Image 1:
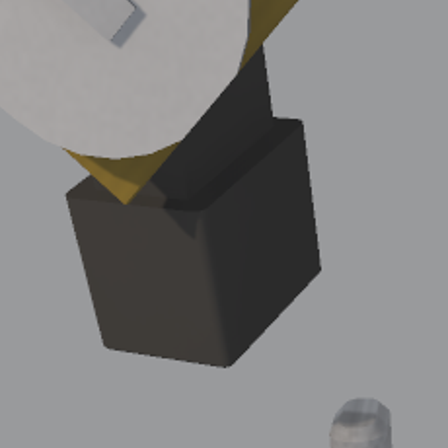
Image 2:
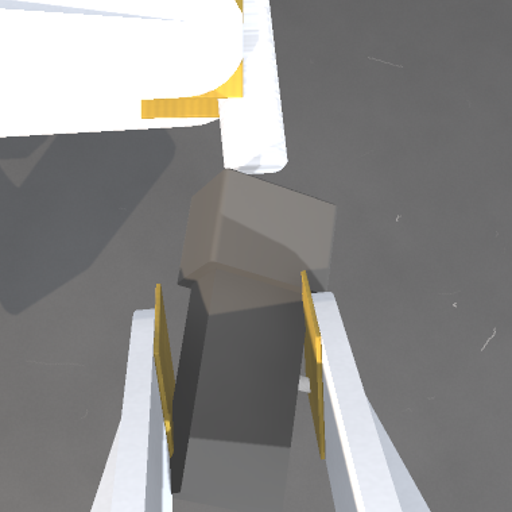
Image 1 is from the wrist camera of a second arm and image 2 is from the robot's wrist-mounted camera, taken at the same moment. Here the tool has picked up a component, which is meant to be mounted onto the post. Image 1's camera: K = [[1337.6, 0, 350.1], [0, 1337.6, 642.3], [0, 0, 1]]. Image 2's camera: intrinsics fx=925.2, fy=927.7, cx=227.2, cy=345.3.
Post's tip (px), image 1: [359, 412]
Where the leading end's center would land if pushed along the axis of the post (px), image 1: [228, 421]
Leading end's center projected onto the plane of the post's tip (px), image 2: [256, 135]
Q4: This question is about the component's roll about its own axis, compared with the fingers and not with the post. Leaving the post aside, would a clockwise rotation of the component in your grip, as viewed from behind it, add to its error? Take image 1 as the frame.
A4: Yes
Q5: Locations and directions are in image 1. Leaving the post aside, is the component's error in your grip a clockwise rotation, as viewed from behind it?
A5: Yes
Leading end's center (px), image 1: [215, 308]
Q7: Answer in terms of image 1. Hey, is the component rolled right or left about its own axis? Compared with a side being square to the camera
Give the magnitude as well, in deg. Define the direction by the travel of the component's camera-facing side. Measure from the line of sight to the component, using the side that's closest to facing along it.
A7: 34.3° left
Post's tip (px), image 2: [256, 169]
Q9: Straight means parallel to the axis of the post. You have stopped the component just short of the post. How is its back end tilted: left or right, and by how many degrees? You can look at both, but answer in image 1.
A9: Left, 2.9°
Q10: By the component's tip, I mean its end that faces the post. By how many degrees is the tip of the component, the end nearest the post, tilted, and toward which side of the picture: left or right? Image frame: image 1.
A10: 2.9° to the right
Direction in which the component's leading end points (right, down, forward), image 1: [0.10, 0.74, 0.67]
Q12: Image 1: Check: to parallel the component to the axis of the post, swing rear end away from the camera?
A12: Yes
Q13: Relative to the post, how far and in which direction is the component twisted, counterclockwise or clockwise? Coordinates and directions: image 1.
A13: It's twisted 20.8° clockwise.
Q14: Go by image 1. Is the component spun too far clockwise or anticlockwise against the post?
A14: clockwise
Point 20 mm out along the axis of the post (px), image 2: [268, 282]
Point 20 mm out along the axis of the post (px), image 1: [345, 199]
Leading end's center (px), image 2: [263, 201]
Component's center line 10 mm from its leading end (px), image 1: [196, 206]
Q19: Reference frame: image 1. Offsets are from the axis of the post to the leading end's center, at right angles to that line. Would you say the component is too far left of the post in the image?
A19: Yes
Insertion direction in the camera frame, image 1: [0.07, 0.87, 0.48]
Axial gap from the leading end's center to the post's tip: 11 mm
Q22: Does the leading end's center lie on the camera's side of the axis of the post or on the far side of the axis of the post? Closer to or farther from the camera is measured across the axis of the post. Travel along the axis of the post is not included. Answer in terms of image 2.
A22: Camera's side
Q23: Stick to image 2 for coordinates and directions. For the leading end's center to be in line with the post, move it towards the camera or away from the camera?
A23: Away
